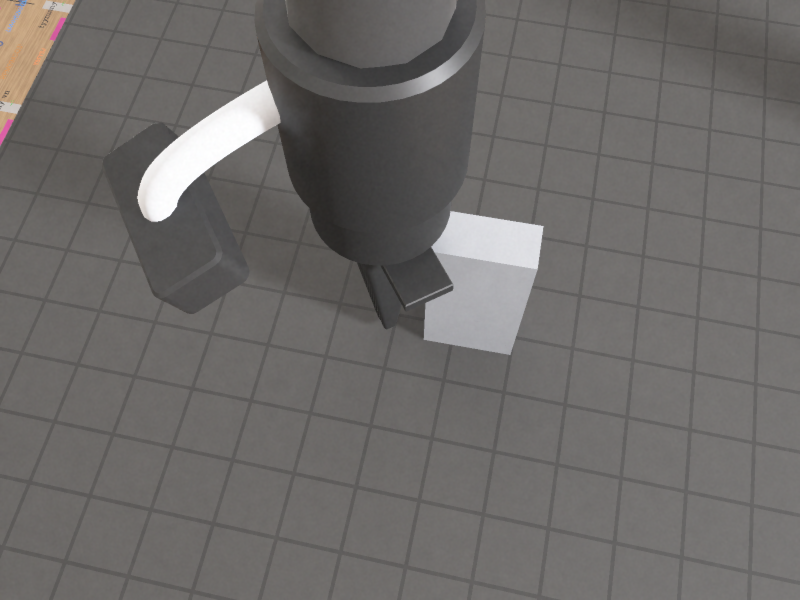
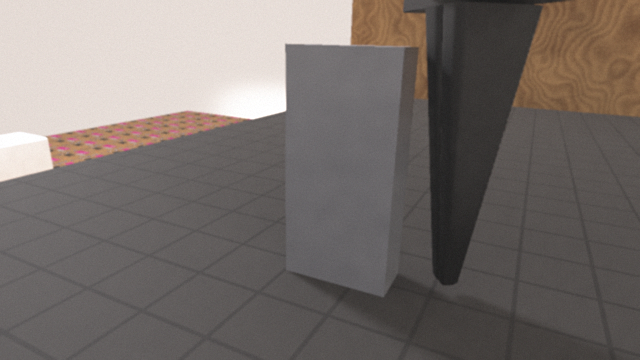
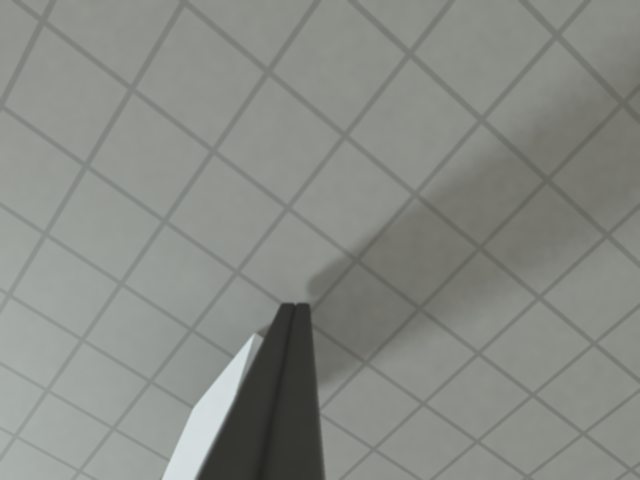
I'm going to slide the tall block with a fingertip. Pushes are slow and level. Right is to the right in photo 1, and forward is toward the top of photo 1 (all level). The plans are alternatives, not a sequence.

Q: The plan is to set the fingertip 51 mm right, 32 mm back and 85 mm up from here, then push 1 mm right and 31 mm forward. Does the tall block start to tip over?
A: Yes.

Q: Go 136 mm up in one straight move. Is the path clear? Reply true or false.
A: true

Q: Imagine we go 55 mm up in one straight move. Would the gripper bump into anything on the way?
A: No

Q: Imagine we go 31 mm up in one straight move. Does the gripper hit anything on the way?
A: No.
